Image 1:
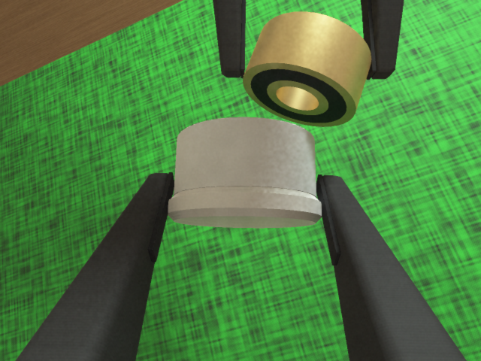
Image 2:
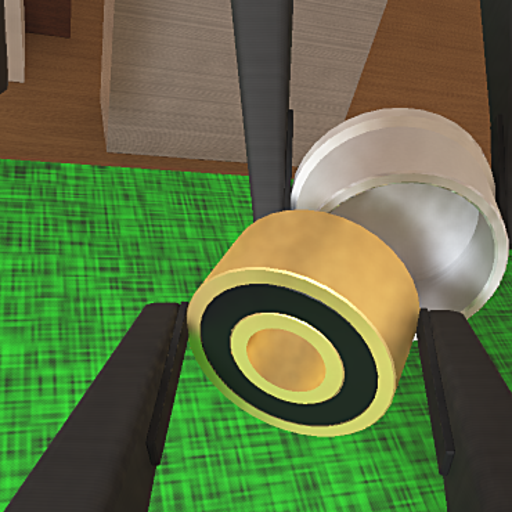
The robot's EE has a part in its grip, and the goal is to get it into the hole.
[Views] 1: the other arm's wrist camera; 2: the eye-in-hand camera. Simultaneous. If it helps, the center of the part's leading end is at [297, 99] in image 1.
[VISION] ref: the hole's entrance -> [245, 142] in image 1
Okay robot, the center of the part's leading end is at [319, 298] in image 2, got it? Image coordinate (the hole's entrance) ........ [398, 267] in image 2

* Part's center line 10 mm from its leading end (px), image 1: [306, 73]
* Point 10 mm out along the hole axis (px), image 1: [246, 114]
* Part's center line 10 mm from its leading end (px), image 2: [301, 331]
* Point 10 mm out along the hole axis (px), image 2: [403, 298]
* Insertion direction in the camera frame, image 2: [0.03, -0.68, 0.73]
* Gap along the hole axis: 14.5 mm
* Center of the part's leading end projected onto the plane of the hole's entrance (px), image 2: [319, 254]
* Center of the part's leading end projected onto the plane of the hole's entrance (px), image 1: [297, 140]
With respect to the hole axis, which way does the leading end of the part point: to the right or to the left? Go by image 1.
Left
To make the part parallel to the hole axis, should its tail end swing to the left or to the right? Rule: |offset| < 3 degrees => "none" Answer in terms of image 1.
Left
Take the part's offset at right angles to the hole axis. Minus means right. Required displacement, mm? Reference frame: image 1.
17.1 mm
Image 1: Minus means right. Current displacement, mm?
-17.1 mm
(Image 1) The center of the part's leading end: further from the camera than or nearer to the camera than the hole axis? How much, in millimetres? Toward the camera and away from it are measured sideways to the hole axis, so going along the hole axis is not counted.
Nearer, 1.7 mm
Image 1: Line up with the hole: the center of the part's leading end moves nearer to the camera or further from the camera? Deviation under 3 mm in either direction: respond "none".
none
